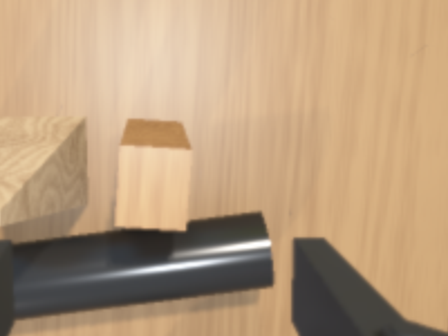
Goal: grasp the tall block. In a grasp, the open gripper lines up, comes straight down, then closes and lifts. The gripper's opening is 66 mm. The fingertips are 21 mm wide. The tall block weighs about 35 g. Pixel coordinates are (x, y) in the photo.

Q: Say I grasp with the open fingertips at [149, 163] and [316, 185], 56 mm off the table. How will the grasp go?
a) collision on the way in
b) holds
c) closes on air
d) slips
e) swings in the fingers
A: a
